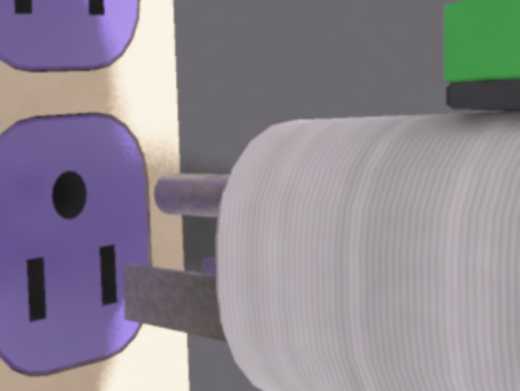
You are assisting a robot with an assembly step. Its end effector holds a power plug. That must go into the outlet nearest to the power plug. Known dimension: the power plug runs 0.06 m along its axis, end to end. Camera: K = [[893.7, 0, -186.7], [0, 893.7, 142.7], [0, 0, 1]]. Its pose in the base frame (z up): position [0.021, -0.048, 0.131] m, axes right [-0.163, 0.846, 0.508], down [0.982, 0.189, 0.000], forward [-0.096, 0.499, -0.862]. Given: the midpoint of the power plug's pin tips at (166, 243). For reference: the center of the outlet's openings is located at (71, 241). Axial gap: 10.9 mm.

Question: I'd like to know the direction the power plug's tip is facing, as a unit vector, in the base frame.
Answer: [0.00, 0.08, -1.00]

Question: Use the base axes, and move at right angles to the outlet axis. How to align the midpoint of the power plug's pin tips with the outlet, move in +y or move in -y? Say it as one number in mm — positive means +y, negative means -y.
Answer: -3.8

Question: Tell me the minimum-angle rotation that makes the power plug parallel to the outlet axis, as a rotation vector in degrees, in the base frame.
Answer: [-4, 0, 0]

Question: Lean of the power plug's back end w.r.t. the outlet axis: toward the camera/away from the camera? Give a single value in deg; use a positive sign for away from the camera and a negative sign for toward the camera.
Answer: -4

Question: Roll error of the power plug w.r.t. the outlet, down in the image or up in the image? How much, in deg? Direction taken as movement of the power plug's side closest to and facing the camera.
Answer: Up, 4 degrees

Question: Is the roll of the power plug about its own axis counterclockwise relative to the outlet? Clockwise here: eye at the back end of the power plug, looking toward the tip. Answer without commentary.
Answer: No

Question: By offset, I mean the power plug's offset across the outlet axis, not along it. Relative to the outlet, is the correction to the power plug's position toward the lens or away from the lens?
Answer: Toward the lens

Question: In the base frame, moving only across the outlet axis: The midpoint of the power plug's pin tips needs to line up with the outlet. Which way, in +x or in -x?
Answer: +x
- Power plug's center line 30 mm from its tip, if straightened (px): (452, 276)
